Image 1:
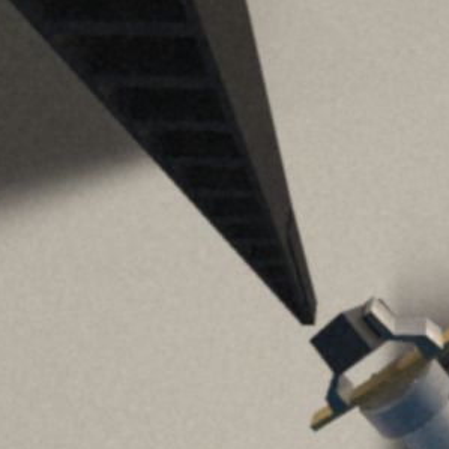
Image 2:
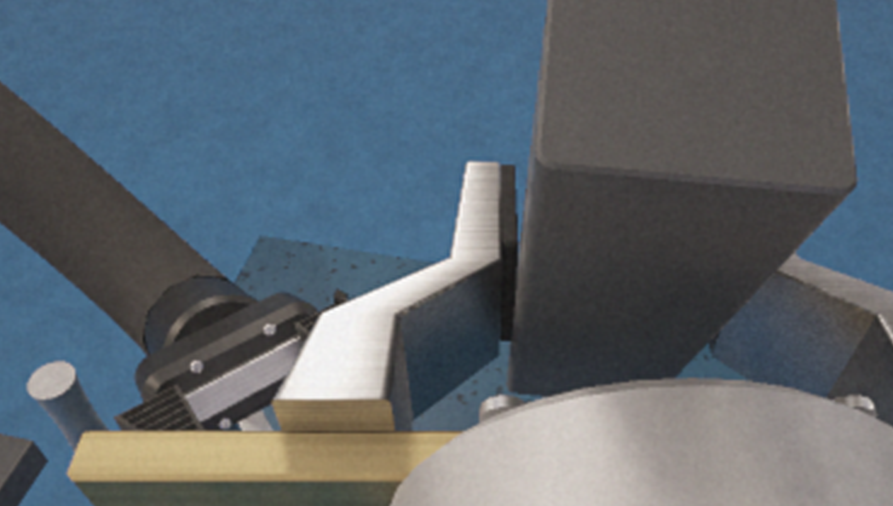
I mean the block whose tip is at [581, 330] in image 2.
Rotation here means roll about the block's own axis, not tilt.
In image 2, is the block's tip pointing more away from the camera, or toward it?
away
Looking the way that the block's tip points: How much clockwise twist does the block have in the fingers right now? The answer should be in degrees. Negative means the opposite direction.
6
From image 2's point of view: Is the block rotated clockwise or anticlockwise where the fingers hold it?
clockwise
